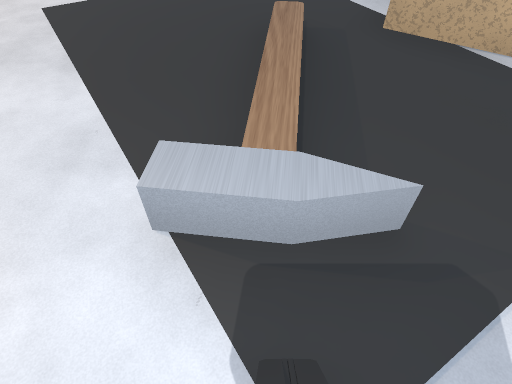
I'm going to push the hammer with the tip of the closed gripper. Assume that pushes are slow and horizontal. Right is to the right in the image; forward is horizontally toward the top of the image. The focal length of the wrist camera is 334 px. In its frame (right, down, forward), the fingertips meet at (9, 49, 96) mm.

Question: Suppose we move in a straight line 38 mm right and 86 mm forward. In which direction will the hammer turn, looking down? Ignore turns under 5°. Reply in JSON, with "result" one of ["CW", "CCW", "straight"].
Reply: {"result": "CCW"}
